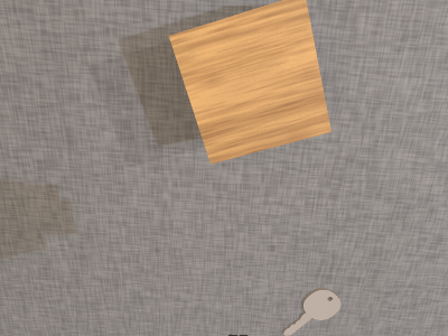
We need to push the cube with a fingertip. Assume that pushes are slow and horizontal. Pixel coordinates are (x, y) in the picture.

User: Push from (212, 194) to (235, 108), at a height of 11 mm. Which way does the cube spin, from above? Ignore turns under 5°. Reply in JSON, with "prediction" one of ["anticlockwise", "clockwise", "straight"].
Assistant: {"prediction": "clockwise"}
